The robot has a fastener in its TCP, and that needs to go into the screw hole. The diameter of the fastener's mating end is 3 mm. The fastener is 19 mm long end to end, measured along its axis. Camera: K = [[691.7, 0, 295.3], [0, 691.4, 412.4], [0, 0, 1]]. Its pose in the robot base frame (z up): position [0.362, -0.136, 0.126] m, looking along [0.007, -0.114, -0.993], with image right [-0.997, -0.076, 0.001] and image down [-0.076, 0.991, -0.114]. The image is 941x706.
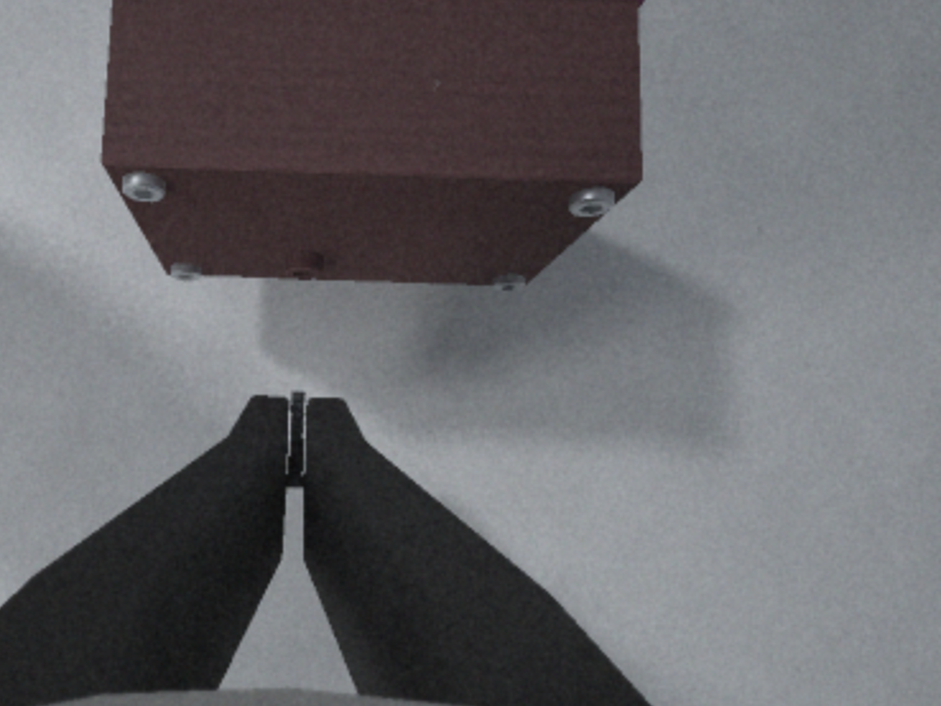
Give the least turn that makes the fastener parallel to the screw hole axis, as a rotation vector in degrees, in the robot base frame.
[0, 0, 0]

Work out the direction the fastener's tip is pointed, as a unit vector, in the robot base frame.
[0.04, -1.00, 0.00]

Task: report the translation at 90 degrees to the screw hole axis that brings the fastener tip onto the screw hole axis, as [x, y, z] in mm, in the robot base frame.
[-0.2, 0.0, -0.2]

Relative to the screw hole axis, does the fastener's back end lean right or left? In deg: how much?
0 deg

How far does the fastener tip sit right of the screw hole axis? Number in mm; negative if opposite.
-0.2

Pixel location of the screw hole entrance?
(303, 275)

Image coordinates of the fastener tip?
(298, 391)

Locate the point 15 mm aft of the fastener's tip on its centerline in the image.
(295, 465)

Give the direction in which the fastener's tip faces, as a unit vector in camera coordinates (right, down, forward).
[0.03, -0.99, 0.11]

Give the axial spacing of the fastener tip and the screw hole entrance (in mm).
24.4 mm

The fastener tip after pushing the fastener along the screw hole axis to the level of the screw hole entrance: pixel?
(302, 274)

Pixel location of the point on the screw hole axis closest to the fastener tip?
(299, 391)

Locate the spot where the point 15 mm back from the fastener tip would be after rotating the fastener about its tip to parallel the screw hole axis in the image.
(295, 465)
